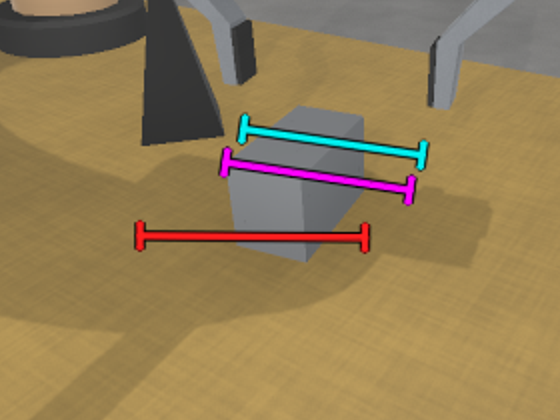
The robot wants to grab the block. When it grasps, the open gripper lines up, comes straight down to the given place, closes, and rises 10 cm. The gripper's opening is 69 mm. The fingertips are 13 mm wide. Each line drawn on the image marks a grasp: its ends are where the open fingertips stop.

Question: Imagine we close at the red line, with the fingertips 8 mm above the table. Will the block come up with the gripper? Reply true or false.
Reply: false
